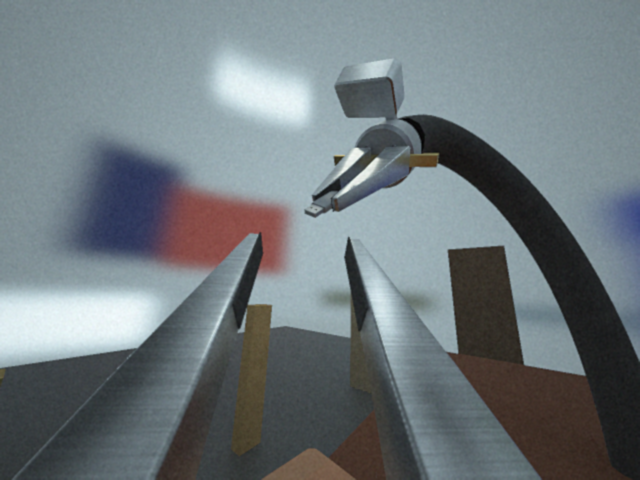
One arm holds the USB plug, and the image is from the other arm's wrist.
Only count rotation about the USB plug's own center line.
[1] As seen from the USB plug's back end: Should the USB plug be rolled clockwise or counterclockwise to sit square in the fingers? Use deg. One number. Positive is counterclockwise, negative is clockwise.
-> -10
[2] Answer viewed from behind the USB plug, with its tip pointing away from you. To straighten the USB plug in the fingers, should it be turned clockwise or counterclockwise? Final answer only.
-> Clockwise
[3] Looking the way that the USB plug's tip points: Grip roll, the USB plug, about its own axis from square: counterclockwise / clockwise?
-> Counterclockwise
